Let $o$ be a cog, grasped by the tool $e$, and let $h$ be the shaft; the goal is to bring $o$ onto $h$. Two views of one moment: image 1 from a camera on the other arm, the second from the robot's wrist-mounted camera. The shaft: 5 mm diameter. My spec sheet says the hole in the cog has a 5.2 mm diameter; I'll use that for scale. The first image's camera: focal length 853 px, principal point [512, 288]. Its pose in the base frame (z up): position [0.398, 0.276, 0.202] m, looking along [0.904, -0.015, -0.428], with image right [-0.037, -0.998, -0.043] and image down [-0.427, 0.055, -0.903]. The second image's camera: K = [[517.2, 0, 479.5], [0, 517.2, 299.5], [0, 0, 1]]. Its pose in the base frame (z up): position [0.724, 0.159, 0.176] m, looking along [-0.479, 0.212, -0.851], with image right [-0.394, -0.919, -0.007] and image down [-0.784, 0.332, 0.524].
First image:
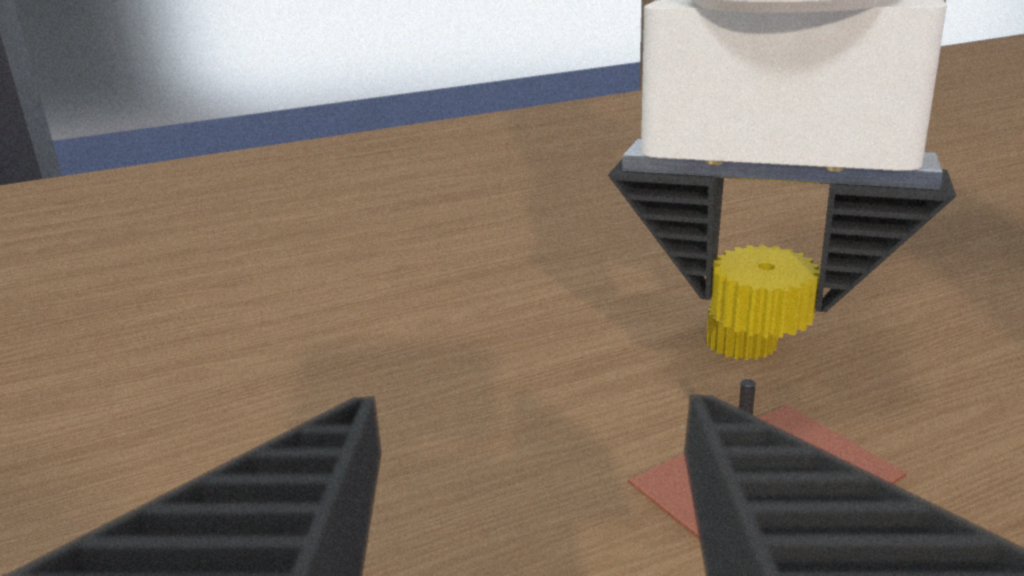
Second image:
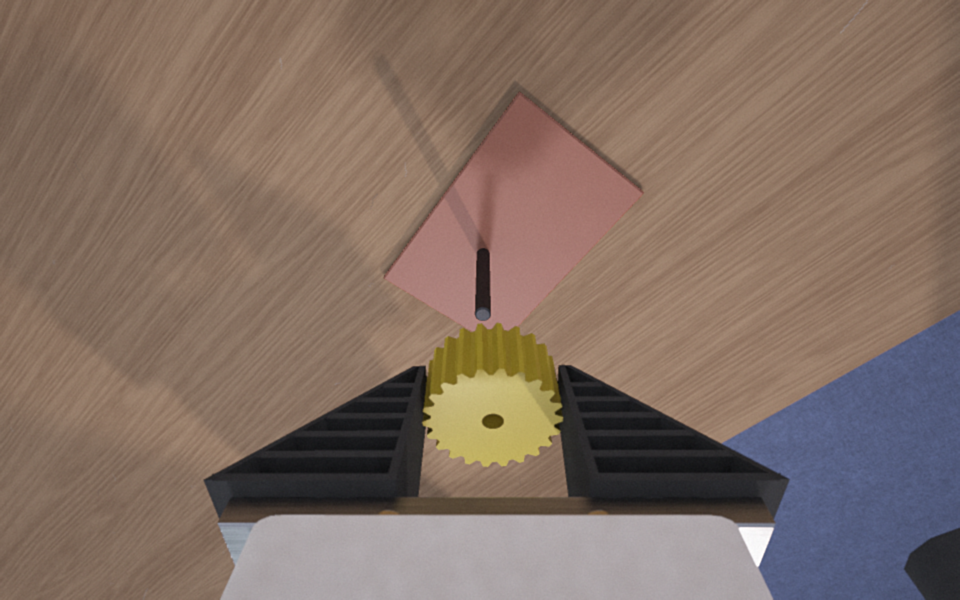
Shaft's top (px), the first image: [748, 382]
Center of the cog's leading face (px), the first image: [761, 311]
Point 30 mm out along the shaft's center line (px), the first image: [755, 303]
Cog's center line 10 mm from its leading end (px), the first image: [764, 284]
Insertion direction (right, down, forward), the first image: [0.04, 0.90, 0.43]
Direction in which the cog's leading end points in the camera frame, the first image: [0.05, 0.88, 0.47]
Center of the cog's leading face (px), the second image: [491, 373]
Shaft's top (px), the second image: [482, 315]
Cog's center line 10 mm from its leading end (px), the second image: [492, 401]
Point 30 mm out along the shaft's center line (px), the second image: [482, 379]
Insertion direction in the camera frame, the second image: [0.01, -0.52, 0.85]
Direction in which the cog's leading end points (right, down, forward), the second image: [0.00, -0.56, 0.83]
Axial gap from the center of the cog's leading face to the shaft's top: 0.0273 m
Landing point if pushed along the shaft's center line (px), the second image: [490, 315]
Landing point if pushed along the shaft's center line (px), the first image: [755, 383]
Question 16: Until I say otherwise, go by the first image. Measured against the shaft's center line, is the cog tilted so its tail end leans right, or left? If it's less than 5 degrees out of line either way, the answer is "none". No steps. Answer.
none
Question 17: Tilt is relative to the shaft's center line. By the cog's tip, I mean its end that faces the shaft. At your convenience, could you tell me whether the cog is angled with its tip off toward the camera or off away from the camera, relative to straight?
Away
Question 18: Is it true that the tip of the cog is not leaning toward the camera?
Yes
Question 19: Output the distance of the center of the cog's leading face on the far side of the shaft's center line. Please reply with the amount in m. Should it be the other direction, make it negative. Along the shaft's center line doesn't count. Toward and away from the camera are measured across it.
-0.0002
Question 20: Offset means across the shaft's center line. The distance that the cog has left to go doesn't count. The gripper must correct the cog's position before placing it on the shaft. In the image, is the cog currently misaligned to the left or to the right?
To the right
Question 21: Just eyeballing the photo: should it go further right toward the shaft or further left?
It should go further left.
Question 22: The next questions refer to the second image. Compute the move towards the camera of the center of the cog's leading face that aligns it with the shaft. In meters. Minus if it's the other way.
0.0001
